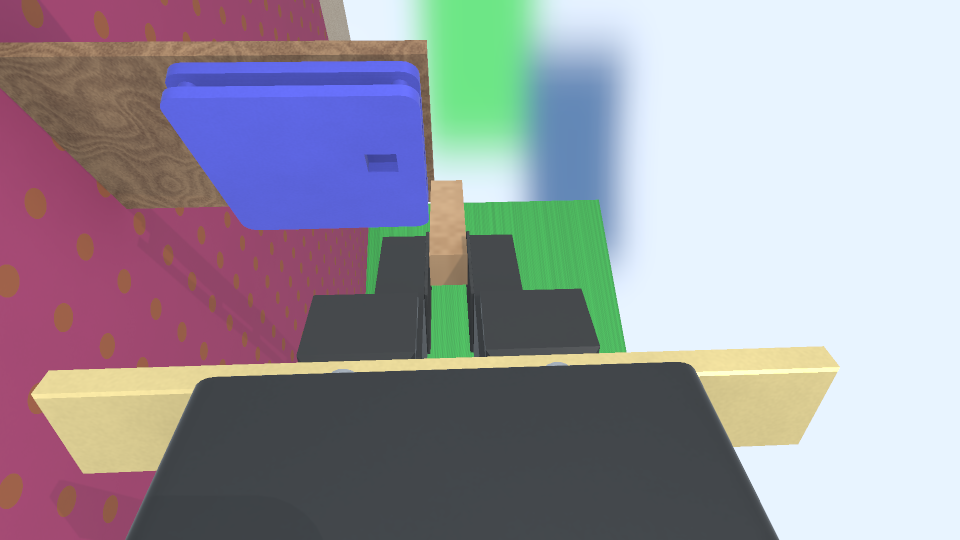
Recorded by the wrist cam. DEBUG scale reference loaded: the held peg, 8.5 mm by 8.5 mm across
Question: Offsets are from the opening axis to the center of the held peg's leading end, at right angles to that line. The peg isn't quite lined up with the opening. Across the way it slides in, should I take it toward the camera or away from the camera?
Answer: away

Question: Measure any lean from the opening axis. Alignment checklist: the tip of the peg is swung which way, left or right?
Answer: right

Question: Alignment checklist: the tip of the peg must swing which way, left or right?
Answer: left

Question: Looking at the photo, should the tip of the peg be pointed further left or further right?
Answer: It should be pointed further left.

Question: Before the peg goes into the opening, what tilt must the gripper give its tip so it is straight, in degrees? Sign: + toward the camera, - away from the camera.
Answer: +30°

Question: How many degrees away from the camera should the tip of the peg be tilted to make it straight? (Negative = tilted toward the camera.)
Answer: -30°

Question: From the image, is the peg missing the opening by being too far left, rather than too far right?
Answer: No

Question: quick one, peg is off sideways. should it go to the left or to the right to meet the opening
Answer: to the left
